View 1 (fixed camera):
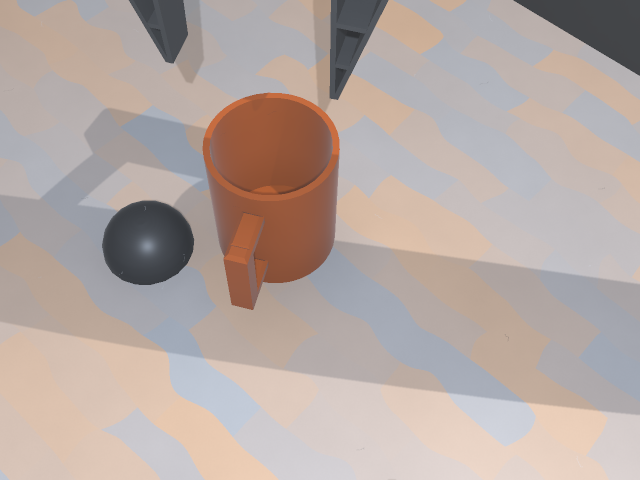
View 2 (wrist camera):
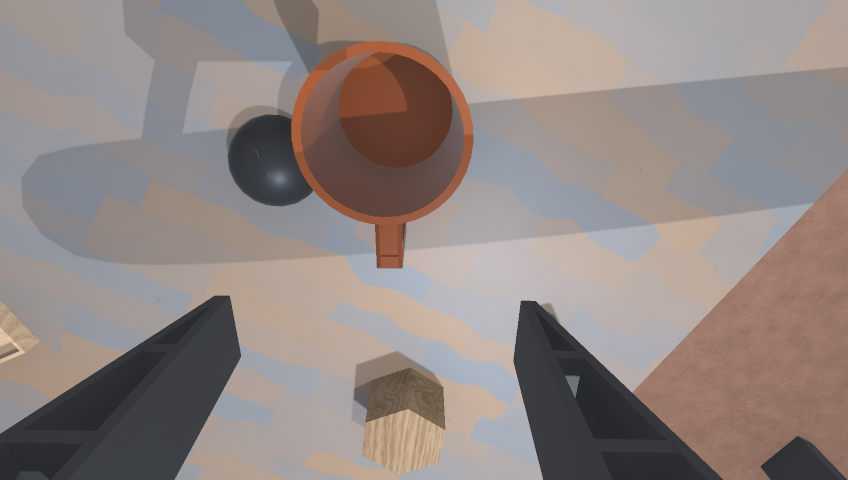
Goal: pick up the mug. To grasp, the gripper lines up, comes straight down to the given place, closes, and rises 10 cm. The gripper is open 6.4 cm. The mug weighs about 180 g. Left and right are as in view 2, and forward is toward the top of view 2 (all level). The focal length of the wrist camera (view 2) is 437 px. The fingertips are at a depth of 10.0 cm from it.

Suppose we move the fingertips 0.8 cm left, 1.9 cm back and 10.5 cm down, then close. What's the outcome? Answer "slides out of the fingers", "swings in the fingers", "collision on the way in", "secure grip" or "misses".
secure grip

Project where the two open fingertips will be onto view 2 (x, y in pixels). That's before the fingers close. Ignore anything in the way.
[316, 227] and [453, 229]

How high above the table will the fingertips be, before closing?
6.1 cm
